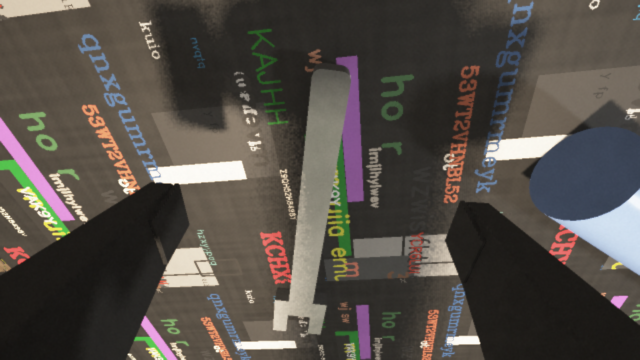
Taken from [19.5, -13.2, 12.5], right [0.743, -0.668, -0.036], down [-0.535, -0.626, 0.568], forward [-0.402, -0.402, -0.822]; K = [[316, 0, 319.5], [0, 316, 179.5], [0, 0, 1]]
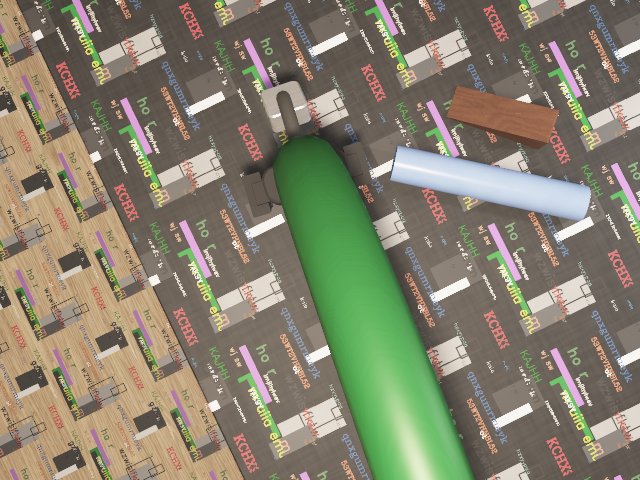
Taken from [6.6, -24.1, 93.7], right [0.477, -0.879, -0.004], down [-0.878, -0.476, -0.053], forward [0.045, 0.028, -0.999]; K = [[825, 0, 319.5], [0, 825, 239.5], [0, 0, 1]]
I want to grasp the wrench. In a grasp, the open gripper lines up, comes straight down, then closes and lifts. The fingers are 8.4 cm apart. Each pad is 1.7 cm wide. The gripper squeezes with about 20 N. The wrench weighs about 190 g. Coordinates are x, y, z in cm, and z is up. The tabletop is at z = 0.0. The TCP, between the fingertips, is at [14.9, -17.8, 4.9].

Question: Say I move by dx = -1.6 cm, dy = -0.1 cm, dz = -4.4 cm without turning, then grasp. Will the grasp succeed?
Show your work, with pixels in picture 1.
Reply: Open fingertips: [205, 161] and [391, 173]
Their height above the table: 0.5 cm
Way in: clear.
The fingers overlap it by 0.3 cm from their tips.
Width at the pads: 1.4 cm
Once gripped, the pads press on it head-on.
Weight: about 190 g
Center of mass: [308, 245], 5.1 cm horizontally from the middle of where it's gripped
The pads can hold that.
Answer: Yes
